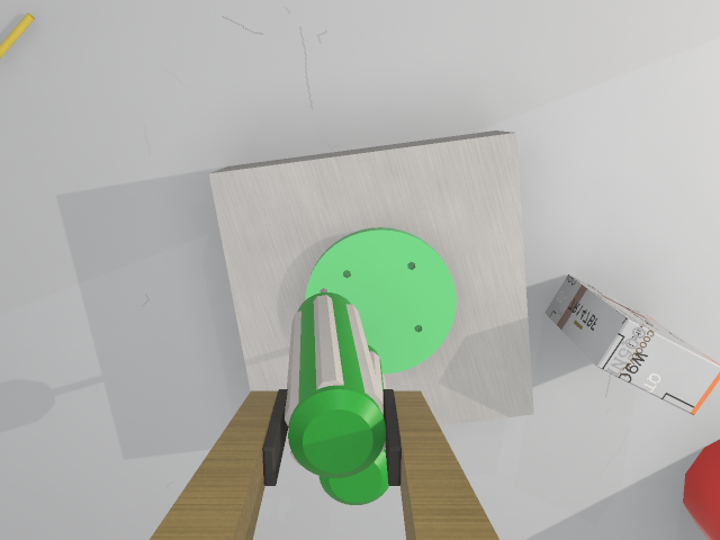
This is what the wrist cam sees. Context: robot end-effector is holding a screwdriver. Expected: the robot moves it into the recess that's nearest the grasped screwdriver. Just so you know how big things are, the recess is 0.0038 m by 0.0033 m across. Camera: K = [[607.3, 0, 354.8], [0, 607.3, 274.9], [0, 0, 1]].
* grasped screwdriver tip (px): (323, 291)
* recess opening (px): (346, 274)
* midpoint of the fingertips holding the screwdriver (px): (336, 404)
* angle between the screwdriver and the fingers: 4 degrees
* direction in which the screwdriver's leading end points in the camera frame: [-0.08, -0.24, 0.97]
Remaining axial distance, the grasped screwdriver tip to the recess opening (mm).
Unclear from nearly end-on: about 12 to 39 mm. A side view would help.
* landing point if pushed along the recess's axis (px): (327, 272)
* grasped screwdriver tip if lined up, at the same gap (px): (345, 294)
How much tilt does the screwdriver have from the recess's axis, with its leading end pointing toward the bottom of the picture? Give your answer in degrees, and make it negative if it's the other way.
1
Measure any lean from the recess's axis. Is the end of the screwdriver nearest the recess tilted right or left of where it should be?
left
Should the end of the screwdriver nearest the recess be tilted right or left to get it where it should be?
right
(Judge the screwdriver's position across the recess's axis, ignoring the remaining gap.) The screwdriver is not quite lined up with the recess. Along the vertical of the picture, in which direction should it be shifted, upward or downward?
Downward
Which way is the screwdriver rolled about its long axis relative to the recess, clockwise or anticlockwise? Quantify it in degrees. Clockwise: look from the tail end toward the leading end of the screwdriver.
Unclear from this view: somewhere between 16 degrees clockwise and 20 degrees anticlockwise. A closer look or another angle would help.
